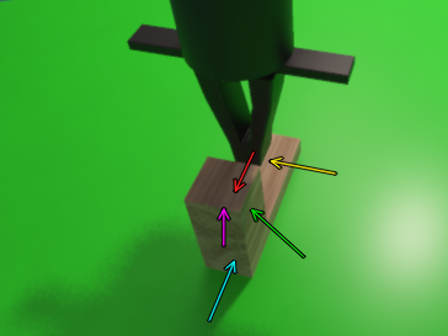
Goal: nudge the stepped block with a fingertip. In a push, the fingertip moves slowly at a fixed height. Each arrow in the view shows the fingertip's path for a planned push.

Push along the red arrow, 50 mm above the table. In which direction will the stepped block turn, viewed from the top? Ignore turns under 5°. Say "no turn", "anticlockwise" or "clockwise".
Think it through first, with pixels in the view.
The push goes from (253, 151) to (235, 190).
In the view, it goes mostly down.
The center of mass is at (243, 205). Projected to the push's height, it's at (238, 180).
The push's line passes through the center of mass.
Pushing down, through the center of mass, slides it with almost no turn.
Answer: no turn
